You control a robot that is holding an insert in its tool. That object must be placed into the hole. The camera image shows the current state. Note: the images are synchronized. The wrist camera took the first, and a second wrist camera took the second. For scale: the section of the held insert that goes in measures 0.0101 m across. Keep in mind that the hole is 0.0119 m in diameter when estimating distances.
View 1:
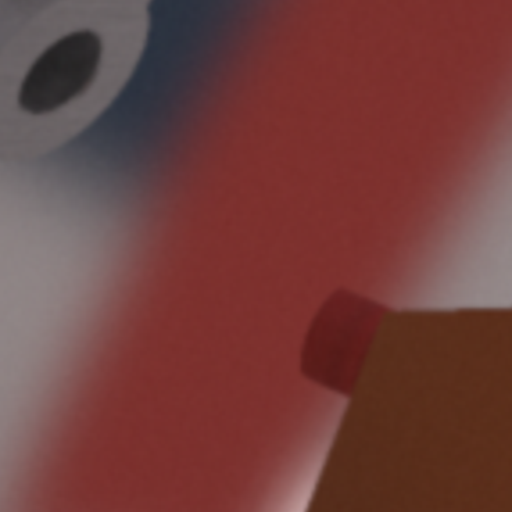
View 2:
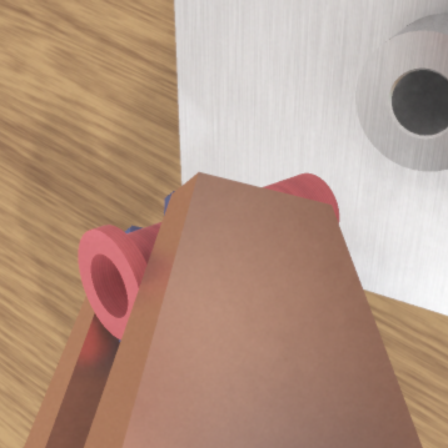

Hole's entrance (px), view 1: [63, 75]
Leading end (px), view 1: [326, 333]
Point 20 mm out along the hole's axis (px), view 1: [173, 184]
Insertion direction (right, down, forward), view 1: [-0.72, -0.67, 0.16]
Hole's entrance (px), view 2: [422, 104]
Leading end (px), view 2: [312, 208]
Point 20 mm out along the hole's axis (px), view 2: [379, 145]
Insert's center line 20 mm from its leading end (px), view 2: [197, 252]
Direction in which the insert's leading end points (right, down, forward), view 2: [0.78, -0.33, 0.52]
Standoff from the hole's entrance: 44.1 mm
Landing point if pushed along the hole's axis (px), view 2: [423, 103]
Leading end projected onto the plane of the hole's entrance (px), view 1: [64, 75]
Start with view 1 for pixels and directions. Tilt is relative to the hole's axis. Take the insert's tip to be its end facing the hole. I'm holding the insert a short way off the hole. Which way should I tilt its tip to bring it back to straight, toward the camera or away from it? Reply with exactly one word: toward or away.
toward
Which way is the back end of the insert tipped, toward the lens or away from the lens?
Toward the lens
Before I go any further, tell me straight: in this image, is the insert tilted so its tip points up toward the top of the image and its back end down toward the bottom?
No
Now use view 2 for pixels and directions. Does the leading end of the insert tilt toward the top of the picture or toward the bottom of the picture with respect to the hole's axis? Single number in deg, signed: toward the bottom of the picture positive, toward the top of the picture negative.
2
